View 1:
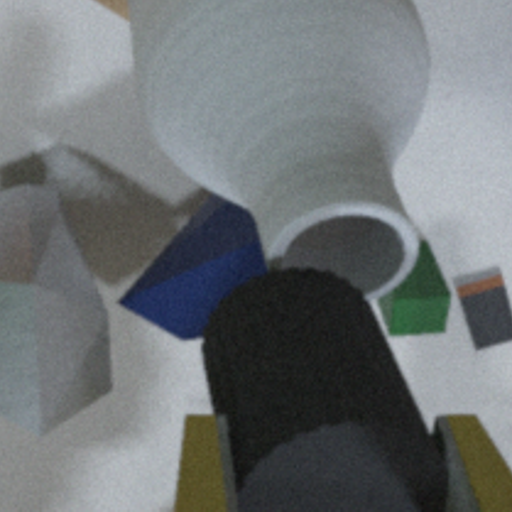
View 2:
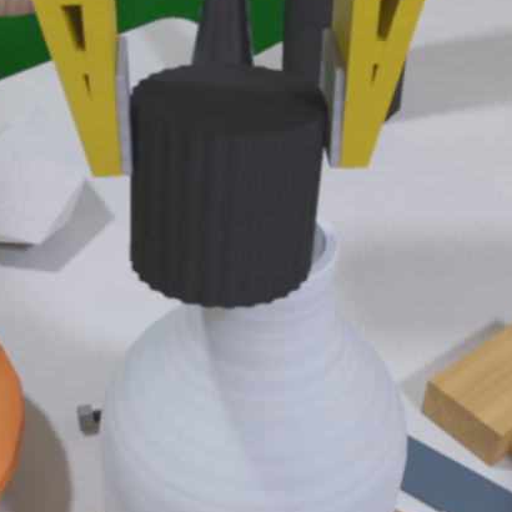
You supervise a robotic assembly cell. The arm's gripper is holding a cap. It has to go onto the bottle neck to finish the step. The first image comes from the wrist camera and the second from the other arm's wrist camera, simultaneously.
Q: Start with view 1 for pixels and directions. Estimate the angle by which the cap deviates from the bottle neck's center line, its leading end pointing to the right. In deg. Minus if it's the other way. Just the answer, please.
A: -3.9
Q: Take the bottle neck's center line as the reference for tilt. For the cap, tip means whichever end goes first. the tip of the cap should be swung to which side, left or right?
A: right
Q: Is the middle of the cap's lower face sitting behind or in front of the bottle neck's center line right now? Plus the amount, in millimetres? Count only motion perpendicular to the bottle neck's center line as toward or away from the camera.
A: 8.7 mm behind
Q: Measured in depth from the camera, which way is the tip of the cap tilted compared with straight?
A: Away from the camera
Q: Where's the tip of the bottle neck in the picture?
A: (343, 259)
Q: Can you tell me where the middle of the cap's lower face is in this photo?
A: (289, 339)
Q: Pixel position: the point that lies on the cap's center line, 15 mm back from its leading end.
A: (316, 424)
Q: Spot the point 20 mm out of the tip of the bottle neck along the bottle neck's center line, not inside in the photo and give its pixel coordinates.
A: (384, 381)
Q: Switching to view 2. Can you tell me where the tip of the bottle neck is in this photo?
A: (267, 237)
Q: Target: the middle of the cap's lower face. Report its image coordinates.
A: (220, 259)
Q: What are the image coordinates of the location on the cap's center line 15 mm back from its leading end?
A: (225, 171)
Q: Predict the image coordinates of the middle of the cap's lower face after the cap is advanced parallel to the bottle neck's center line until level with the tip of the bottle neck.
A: (219, 284)
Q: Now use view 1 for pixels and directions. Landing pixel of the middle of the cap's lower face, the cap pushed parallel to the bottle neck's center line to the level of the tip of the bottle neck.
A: (282, 311)
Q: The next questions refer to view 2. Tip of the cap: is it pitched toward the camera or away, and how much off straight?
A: Toward, 9.4°
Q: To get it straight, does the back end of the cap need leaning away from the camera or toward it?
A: Toward the camera
